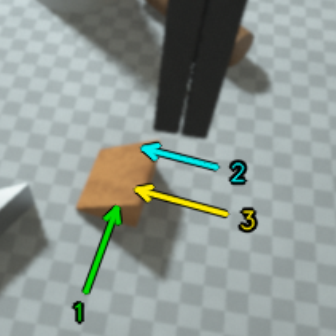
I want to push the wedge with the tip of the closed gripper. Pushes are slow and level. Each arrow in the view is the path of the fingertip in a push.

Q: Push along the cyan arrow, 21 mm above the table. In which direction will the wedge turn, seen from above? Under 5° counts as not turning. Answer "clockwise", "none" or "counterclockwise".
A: counterclockwise
